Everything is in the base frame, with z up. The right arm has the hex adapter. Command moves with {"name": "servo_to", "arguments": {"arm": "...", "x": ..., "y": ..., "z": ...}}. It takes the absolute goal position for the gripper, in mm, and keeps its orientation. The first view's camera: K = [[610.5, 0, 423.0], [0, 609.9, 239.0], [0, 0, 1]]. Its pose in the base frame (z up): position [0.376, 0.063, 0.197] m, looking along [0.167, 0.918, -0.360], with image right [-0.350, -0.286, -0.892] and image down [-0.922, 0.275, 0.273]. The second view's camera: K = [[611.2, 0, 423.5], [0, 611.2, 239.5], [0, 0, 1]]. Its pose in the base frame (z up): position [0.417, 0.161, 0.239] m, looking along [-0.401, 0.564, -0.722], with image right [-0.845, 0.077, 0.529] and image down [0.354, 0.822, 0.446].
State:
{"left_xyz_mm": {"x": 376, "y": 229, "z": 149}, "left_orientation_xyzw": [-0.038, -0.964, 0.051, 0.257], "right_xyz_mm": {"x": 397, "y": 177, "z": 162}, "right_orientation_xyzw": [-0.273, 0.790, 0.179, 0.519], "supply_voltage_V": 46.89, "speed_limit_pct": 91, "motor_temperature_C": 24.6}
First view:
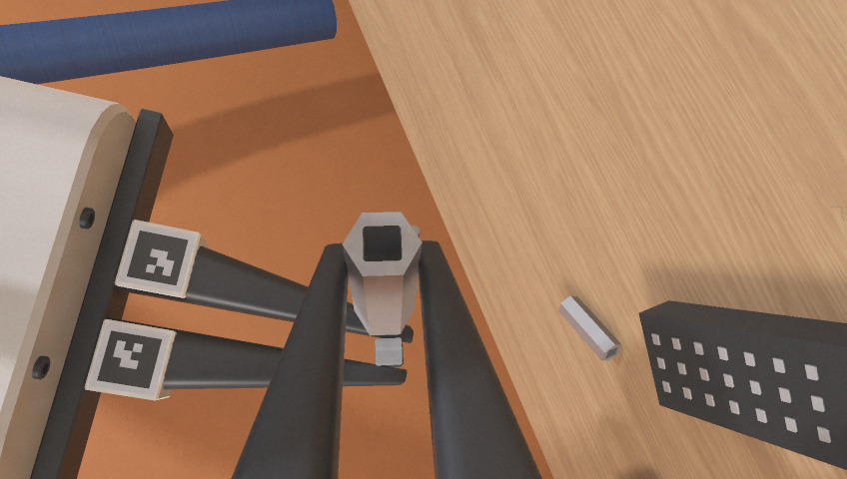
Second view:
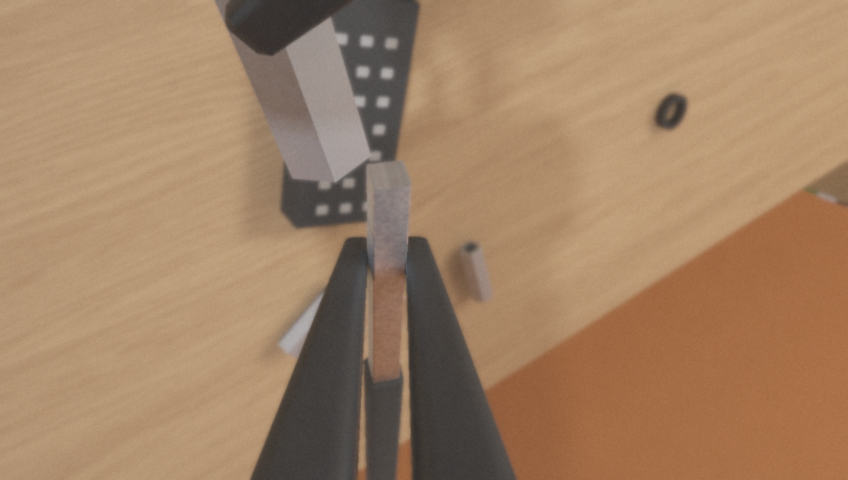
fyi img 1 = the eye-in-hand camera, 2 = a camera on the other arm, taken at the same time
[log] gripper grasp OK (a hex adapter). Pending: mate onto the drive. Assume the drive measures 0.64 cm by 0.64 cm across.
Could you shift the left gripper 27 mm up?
{"name": "servo_to", "arguments": {"arm": "left", "x": 376, "y": 229, "z": 176}}
